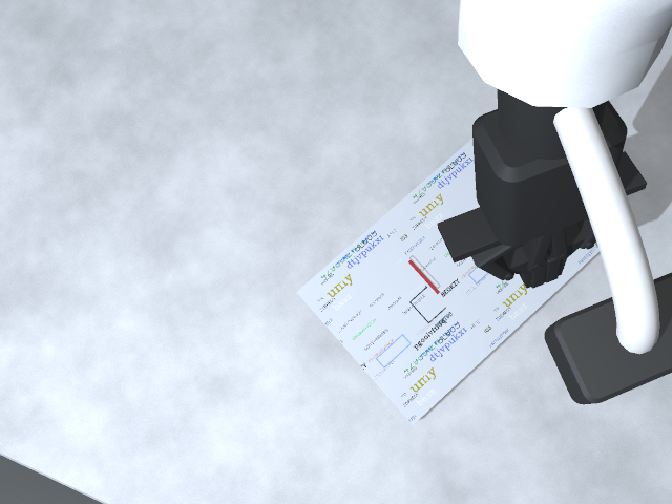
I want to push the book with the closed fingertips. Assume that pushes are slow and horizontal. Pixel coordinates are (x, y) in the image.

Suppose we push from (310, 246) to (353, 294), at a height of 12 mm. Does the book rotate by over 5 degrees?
Yes
